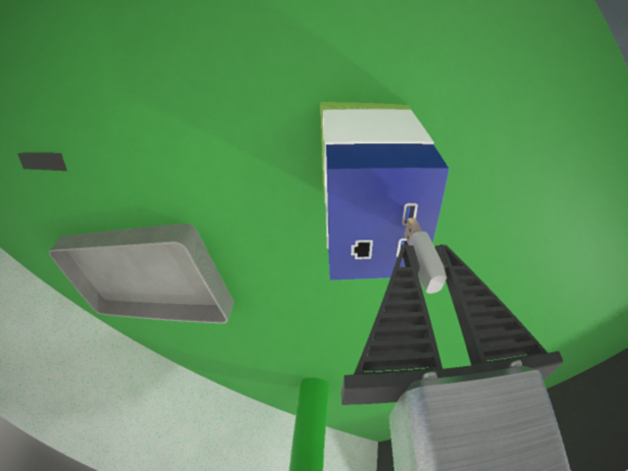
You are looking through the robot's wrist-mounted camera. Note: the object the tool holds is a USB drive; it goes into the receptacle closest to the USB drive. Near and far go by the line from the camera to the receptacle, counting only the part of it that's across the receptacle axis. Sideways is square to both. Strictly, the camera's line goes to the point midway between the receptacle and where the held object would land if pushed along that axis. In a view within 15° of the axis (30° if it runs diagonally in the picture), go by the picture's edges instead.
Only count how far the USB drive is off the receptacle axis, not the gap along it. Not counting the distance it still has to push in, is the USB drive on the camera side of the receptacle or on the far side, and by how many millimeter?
On the far side, 4.7 mm.

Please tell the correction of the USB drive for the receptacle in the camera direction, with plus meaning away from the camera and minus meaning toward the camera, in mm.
-4.7 mm

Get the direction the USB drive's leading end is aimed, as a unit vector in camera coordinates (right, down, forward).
[-0.13, -0.69, 0.71]

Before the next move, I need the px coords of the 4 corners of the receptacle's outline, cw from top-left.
[406, 205], [415, 205], [412, 223], [403, 223]

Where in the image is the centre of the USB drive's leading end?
[409, 226]

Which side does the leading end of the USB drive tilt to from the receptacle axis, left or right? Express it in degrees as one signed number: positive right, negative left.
-5

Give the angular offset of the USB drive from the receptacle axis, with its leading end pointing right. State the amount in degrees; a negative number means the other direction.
-5

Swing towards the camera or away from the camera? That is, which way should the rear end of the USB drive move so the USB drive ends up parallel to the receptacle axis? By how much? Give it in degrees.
Towards, 6°

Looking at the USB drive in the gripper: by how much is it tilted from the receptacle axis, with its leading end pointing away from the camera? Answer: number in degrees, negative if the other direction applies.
-6

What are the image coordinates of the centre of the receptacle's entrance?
[409, 214]

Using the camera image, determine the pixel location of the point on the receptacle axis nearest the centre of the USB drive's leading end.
[411, 218]

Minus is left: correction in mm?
2.1 mm

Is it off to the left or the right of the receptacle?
left

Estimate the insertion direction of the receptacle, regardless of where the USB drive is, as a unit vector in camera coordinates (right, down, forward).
[0.00, -0.66, 0.76]

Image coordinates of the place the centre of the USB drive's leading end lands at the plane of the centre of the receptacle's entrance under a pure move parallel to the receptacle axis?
[408, 222]

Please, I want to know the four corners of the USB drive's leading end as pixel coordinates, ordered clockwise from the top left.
[407, 218], [415, 217], [411, 233], [403, 234]

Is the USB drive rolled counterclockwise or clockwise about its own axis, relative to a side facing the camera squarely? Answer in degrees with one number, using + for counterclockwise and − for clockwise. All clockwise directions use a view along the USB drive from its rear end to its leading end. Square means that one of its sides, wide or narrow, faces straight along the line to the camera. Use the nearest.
-30
